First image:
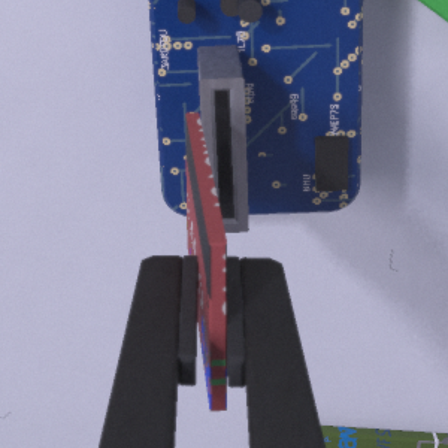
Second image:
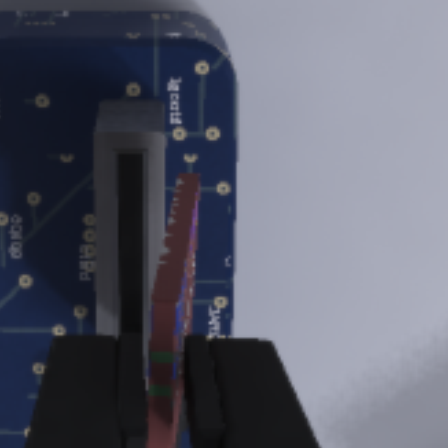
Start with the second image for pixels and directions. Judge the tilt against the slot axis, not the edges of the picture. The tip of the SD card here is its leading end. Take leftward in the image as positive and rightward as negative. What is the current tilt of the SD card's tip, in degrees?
-5°

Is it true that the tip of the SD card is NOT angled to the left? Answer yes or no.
yes

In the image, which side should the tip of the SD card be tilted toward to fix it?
Left

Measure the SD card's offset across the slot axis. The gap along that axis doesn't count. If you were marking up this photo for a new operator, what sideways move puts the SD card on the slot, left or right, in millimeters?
Left, 5.5 mm

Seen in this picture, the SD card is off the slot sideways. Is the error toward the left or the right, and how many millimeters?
Toward the right, 5.5 mm

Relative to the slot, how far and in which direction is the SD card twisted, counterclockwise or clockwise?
It's twisted 2° clockwise.

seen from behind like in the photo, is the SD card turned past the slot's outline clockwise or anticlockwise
clockwise

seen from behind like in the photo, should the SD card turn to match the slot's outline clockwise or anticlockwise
anticlockwise
